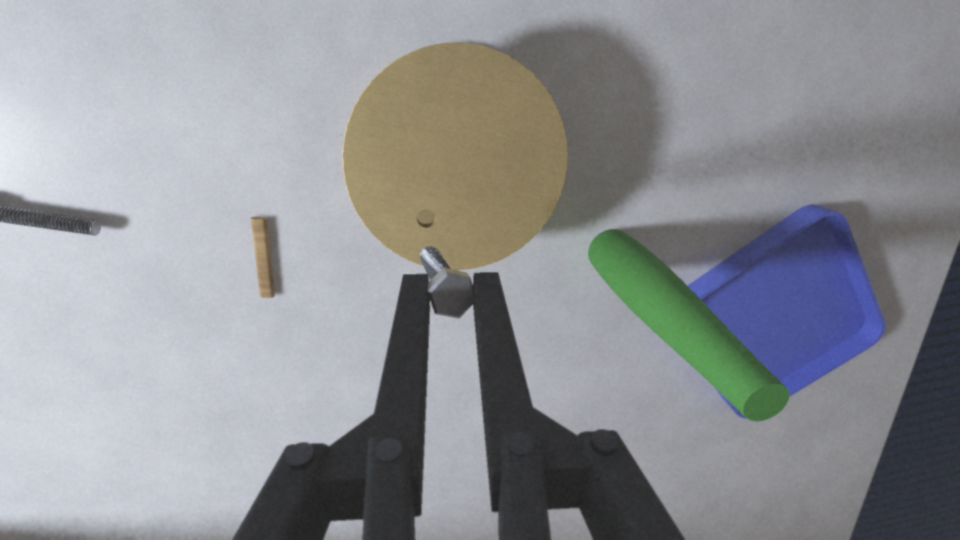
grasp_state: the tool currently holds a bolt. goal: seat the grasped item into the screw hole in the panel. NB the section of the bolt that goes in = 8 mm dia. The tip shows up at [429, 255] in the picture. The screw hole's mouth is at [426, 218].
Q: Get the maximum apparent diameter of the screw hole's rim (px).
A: 20 px

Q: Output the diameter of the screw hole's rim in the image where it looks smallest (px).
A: 19 px

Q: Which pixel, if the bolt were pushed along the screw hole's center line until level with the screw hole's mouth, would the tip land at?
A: [426, 223]

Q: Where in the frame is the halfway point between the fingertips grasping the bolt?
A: [451, 291]

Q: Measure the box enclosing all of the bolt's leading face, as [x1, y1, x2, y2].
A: [420, 246, 439, 265]

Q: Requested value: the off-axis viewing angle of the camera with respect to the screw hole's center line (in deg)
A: 19°

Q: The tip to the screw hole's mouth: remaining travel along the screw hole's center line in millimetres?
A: 36.5 mm

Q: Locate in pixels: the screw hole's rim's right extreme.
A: [436, 217]

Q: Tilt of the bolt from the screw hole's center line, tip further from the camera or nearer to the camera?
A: Further

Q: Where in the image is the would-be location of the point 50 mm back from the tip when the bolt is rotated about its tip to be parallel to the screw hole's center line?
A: [436, 325]

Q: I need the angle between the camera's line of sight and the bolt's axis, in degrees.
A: 15°

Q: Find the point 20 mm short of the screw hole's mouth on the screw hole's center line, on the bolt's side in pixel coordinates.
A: [427, 234]

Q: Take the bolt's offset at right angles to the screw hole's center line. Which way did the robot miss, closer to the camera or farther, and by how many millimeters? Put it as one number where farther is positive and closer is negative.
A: +2.6 mm

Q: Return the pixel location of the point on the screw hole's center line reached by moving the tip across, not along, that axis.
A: [429, 249]

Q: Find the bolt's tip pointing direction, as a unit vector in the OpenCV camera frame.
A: [-0.22, -0.26, 0.94]

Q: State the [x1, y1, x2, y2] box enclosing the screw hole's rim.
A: [416, 209, 436, 227]
